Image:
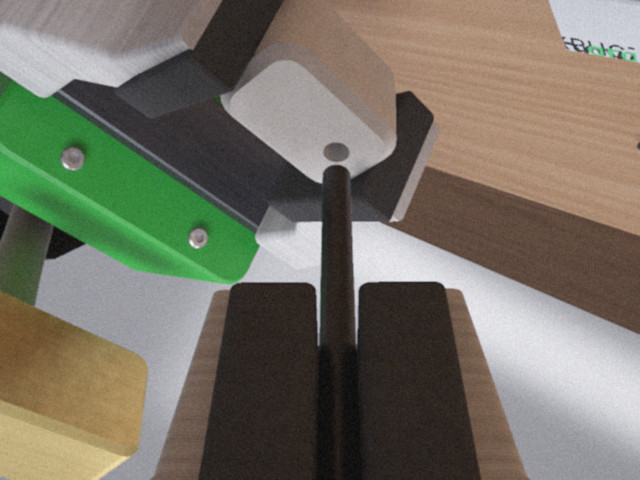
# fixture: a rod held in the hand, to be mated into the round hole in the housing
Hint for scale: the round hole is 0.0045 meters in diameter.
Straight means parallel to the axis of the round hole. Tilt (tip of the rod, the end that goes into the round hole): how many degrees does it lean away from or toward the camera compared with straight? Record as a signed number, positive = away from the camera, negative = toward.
10°
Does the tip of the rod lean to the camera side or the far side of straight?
It leans to the far side, by 10°.
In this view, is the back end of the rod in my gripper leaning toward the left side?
No
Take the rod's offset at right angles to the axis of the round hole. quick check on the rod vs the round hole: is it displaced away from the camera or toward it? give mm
toward the camera, 6 mm
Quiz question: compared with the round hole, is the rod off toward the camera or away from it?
Toward it
